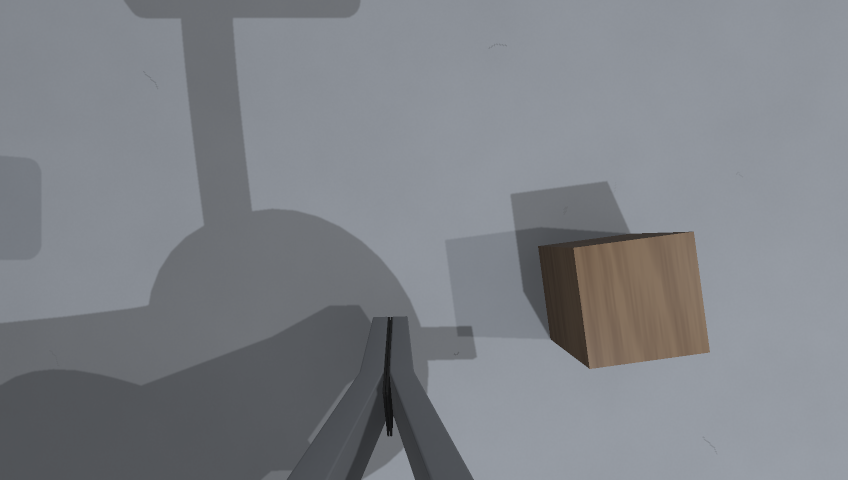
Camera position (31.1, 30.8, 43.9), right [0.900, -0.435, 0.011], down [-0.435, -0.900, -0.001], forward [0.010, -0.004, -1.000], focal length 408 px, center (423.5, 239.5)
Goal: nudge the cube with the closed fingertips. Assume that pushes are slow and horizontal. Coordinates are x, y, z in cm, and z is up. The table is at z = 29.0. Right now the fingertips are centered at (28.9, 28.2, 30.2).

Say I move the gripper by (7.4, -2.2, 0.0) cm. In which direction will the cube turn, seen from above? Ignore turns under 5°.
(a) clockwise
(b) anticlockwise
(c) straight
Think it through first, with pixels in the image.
The push goes from (392, 339) to (616, 301).
In the image, it goes mostly right.
The center of mass is at (612, 292). Projected to the push's height, it's at (605, 290).
The push's line passes below the center of mass.
Pushing right, below the center of mass, turns it counterclockwise.
Answer: b
